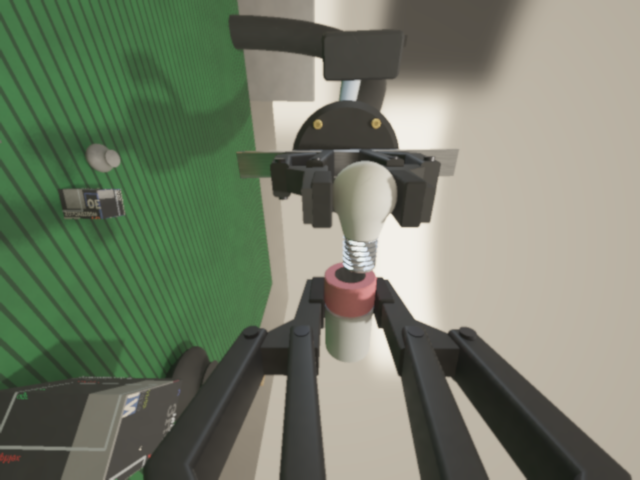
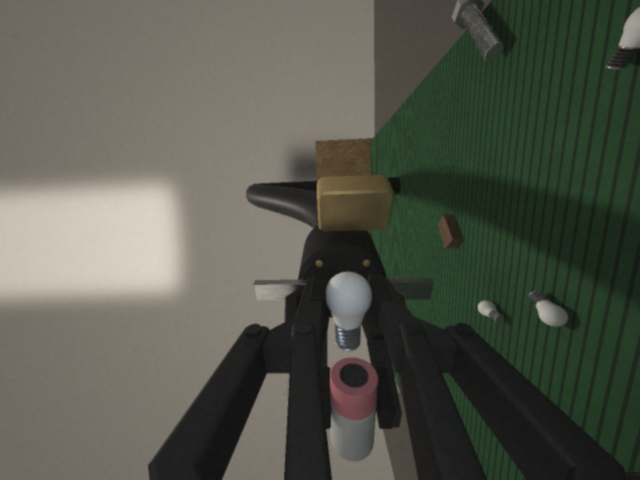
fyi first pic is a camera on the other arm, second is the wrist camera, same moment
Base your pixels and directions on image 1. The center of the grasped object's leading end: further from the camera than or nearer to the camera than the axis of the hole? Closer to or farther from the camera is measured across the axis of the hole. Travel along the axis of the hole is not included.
nearer
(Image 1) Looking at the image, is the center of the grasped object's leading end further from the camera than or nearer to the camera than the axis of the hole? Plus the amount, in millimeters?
nearer, 8 mm
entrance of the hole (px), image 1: [350, 274]
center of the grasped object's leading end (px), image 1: [359, 264]
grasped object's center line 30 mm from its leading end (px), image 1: [364, 178]
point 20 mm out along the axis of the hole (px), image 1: [351, 228]
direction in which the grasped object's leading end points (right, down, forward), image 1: [0.01, 0.90, 0.43]
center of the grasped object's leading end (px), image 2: [347, 342]
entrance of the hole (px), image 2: [353, 374]
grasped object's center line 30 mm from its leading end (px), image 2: [348, 284]
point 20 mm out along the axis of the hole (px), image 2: [354, 337]
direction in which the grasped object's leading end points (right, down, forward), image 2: [0.02, 0.95, 0.31]
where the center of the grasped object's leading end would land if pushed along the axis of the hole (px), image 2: [347, 359]
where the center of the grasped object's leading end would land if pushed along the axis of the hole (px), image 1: [357, 287]
